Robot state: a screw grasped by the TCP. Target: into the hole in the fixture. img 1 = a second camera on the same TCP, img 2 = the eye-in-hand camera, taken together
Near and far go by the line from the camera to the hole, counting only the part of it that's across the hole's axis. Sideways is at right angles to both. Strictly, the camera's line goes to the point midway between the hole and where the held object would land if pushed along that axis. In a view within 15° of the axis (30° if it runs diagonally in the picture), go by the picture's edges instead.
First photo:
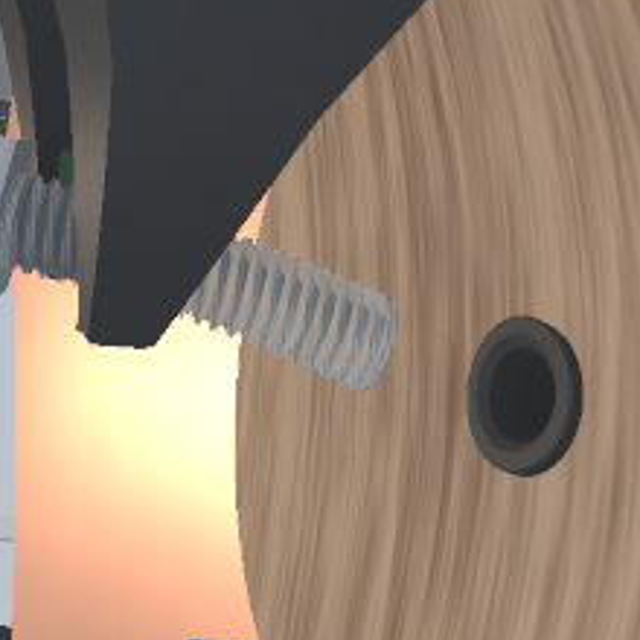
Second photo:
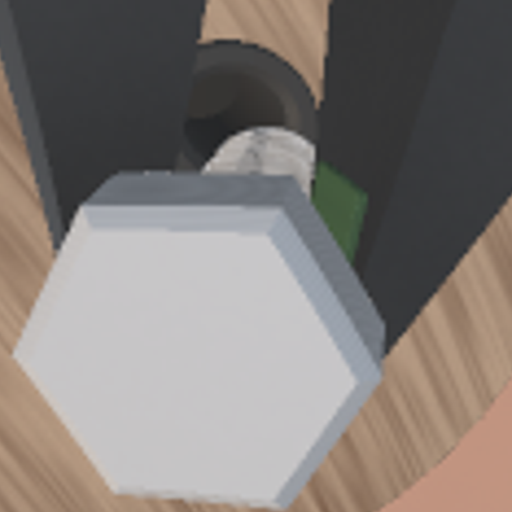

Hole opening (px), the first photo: (514, 392)
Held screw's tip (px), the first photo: (375, 345)
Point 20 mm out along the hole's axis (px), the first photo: (400, 348)
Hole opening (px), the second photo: (236, 123)
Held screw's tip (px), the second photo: (273, 182)
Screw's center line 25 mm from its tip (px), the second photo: (245, 244)
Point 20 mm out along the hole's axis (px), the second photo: (273, 167)
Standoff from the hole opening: 22.9 mm
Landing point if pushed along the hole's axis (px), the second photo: (230, 128)
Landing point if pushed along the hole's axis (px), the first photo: (509, 394)
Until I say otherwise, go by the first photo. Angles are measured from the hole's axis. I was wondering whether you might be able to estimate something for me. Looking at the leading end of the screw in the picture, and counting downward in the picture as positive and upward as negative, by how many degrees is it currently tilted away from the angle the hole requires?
+8°
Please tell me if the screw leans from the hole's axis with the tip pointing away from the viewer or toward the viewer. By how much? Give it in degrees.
16° toward
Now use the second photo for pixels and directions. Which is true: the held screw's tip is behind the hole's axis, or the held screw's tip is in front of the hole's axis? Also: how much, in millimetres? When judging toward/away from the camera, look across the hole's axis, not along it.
0.1 mm behind
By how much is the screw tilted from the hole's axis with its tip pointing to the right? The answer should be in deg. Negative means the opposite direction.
11
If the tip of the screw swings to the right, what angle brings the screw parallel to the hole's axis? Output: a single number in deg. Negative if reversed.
-11
